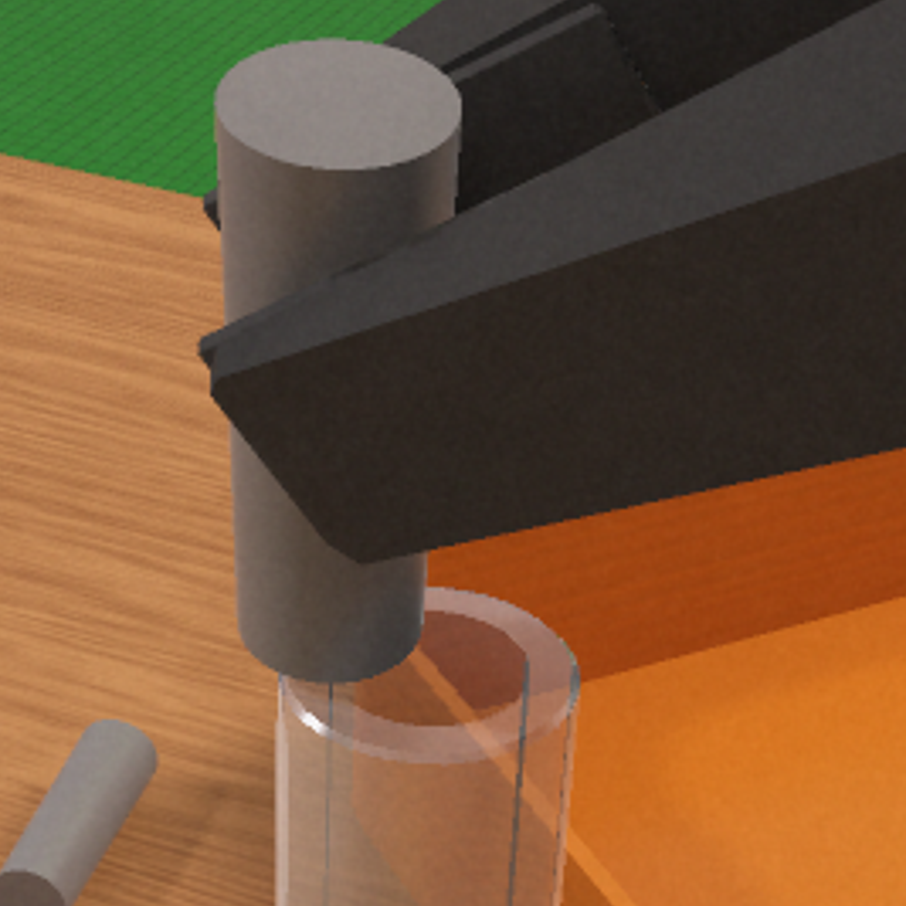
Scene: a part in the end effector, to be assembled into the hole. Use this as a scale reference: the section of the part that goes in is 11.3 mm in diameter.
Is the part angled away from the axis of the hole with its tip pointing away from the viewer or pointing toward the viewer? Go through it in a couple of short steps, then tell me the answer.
Tip at (330, 618)
30 mm back along its center line: (337, 177)
If it were straight, that would be at (341, 135)
The difference has a component of 36.5 px toward the viewer
At about 8.09 px/mm, that's 36.5 / 8.09 = 4.5 mm
Its rear end leans asin(4.5 / 30) = 9° that way, so its tip points away from the viewer
Answer: Away

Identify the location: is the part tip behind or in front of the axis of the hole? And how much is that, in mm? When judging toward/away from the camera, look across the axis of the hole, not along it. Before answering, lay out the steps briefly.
Tip at (330, 618), hole at (430, 666)
Gap along the axis ≈ 2.0 mm
Pushed straight in, it lands at (329, 647)
Its miss has a component of 15.4 px away from the viewer
Scale that way ≈ 9.89 px/mm
Offset = 15.4 / 9.89 = 1.6 mm
Answer: Behind, 1.6 mm

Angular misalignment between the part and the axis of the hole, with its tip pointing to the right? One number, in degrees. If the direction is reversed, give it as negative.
0

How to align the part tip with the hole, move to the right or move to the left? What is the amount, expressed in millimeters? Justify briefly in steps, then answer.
Tip at (330, 618), hole at (430, 666)
Gap along the axis ≈ 2.0 mm
Pushed straight in, it lands at (329, 647)
Its miss has a component of 100.8 px to the left
Scale that way ≈ 17.25 px/mm
Offset = 100.8 / 17.25 = 5.8 mm
Answer: Right, 5.8 mm
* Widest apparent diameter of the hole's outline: 200 px
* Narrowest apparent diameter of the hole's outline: 115 px
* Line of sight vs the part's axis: 47 degrees
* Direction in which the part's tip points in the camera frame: [-0.08, 0.74, 0.67]
